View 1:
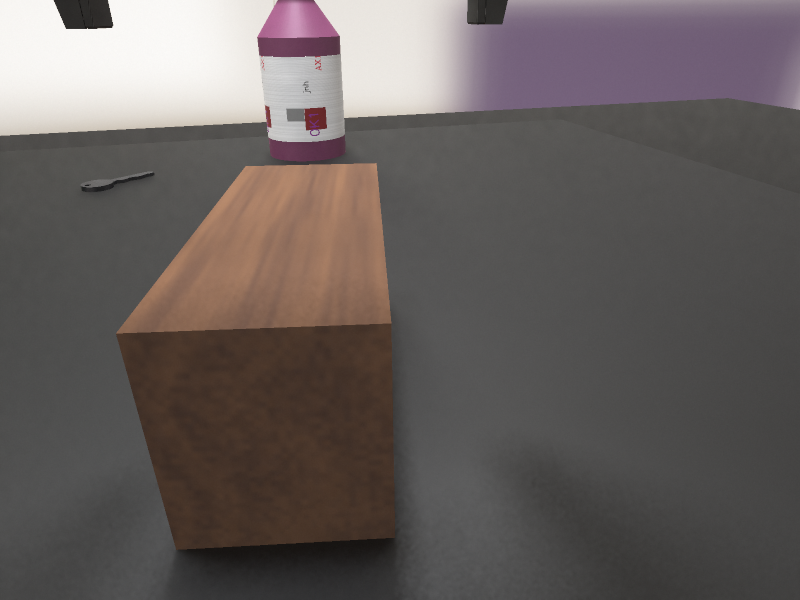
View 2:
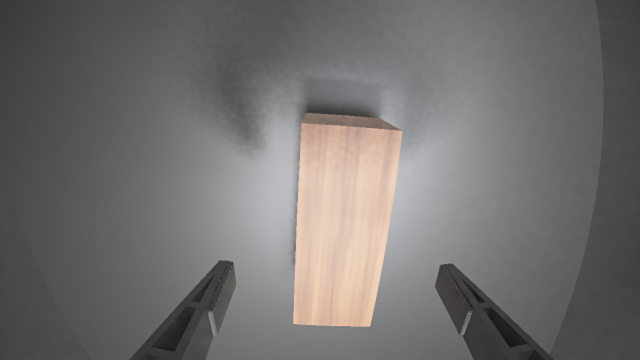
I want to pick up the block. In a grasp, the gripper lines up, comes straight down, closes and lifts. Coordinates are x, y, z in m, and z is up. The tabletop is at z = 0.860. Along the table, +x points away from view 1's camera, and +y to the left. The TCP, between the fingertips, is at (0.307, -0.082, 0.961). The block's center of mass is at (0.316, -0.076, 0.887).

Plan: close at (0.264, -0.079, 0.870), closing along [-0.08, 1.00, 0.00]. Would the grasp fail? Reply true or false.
false
